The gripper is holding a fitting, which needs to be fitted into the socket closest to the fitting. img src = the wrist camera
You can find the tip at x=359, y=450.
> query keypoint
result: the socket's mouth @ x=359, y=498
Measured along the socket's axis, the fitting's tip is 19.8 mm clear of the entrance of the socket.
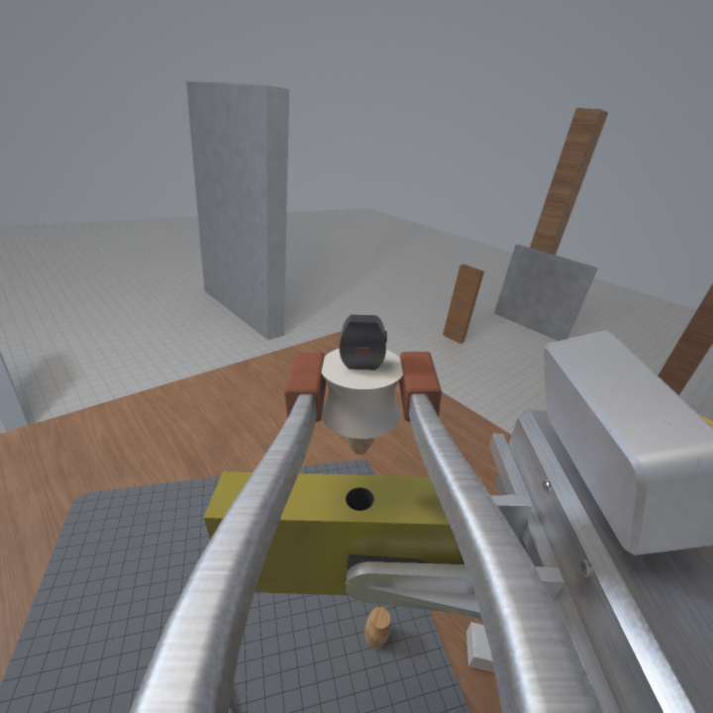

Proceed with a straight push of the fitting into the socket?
Not yet. Move the fitting 0.003 m to the near side. Then guide it straight in.
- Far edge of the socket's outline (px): x=359, y=487
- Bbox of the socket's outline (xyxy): [345, 487, 374, 510]
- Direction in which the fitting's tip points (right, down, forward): [-0.02, 0.87, 0.49]
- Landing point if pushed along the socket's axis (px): x=359, y=491
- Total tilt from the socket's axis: 2 degrees
